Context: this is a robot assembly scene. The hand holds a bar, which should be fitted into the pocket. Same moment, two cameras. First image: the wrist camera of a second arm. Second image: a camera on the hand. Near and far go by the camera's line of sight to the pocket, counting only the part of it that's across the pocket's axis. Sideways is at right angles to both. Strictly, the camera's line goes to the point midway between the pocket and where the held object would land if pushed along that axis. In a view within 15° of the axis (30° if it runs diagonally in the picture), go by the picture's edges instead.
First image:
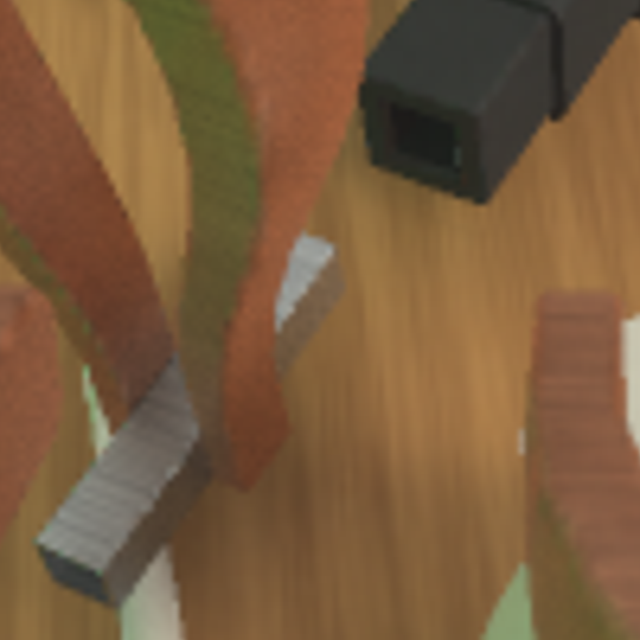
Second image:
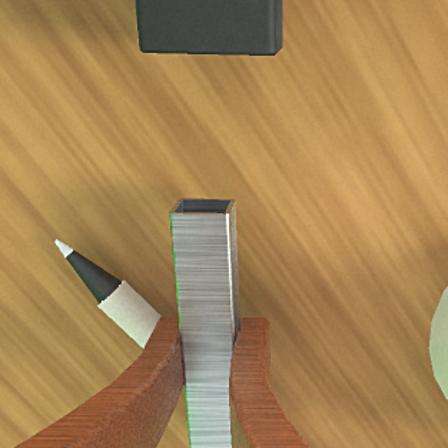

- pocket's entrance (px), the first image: [421, 141]
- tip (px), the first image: [309, 257]
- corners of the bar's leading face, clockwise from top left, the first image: [272, 221], [336, 246], [346, 292], [283, 267]
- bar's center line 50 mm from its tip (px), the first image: [98, 546]
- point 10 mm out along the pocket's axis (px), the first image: [385, 190]
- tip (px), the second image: [203, 205]
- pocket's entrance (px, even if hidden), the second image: [216, 51]
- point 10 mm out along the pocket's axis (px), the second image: [220, 118]
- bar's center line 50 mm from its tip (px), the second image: [218, 446]
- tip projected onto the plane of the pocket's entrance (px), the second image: [193, 50]
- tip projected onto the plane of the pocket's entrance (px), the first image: [398, 135]
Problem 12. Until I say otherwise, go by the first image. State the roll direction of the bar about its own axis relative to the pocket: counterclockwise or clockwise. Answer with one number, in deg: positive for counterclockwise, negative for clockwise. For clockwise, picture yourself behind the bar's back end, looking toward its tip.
0
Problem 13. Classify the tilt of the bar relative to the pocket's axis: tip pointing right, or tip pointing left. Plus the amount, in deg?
0 deg
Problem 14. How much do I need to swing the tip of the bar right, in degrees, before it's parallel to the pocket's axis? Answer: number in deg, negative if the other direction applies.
0
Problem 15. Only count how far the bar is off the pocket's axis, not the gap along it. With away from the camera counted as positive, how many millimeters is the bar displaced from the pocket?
2.0 mm
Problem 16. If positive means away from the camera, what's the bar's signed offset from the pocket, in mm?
+2.0 mm
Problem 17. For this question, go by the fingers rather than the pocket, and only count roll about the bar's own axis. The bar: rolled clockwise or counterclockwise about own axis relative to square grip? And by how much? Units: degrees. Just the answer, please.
0 deg
